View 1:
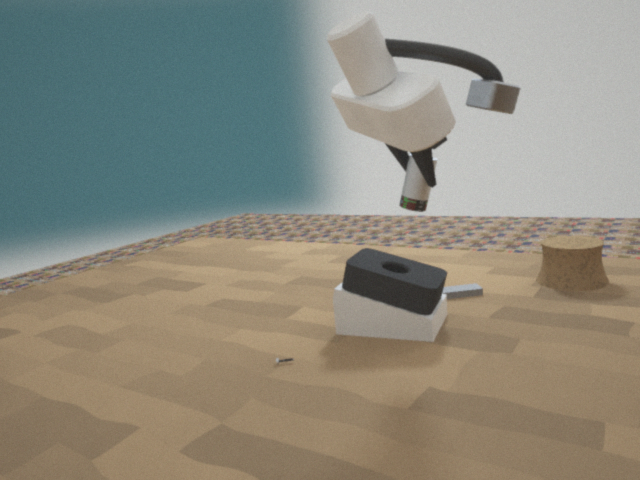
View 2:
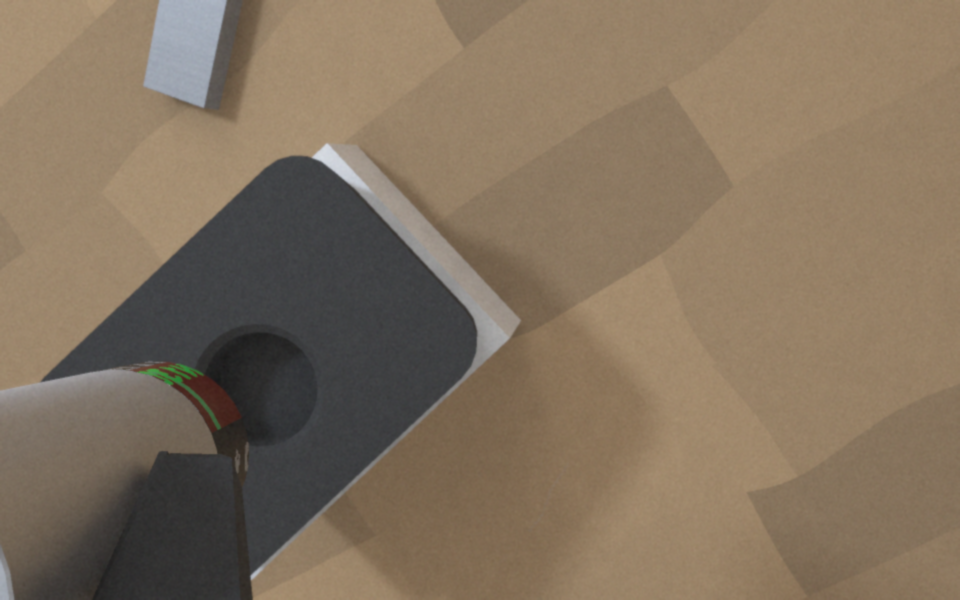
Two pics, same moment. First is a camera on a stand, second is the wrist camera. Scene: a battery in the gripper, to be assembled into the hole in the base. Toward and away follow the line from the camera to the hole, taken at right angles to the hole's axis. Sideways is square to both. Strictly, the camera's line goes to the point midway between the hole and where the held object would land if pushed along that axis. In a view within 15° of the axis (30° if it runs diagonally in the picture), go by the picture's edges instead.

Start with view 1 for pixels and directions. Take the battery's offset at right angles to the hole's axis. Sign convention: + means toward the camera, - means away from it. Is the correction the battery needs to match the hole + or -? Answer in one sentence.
The correction is -.
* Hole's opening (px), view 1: (395, 267)
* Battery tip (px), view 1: (412, 208)
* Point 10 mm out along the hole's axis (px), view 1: (397, 258)
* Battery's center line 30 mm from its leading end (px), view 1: (419, 177)
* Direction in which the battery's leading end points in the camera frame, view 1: [-0.15, 0.94, 0.31]
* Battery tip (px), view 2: (158, 452)
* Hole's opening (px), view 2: (257, 390)
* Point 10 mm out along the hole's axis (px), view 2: (242, 396)
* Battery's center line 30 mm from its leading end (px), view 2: (16, 521)
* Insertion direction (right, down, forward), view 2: [0.00, -0.02, 1.00]
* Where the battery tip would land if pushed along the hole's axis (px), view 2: (285, 389)
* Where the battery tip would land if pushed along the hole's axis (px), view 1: (399, 269)
